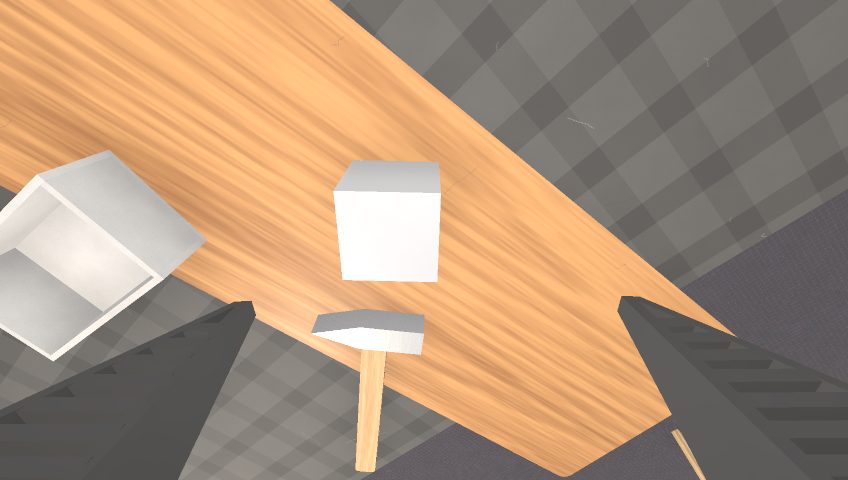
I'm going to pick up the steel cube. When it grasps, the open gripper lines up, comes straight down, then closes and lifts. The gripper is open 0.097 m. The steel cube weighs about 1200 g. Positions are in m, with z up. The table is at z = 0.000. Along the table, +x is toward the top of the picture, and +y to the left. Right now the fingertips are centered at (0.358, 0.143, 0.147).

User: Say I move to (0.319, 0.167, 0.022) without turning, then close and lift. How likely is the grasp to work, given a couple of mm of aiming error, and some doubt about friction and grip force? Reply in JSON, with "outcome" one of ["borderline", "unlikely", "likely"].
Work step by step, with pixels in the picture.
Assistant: Open fingertips: (314, 229) and (472, 227)
Their height above the table: 0.022 m
Way in: clear.
The fingers overlap it by 0.031 m from their tips.
Width at the pads: 0.053 m
Once gripped, the pads press on it head-on.
Weight: about 1200 g
Center of mass: (393, 218), 0.009 m horizontally from the middle of where it's gripped
The pads can hold that.
Answer: {"outcome": "likely"}
